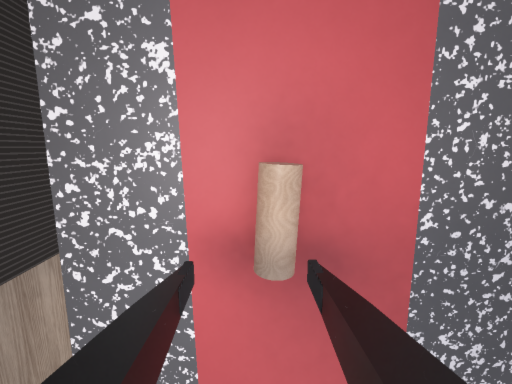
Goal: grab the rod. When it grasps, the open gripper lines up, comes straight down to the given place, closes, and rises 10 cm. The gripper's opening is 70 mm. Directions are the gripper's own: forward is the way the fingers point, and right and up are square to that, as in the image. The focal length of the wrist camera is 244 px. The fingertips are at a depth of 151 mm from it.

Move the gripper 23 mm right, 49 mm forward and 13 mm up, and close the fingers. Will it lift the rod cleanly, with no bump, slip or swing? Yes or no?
No

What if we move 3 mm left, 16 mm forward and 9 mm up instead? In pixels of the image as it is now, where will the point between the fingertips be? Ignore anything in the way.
(246, 248)

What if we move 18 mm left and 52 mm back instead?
(208, 334)

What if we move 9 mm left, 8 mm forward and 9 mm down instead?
(238, 278)

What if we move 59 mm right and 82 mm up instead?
(353, 135)
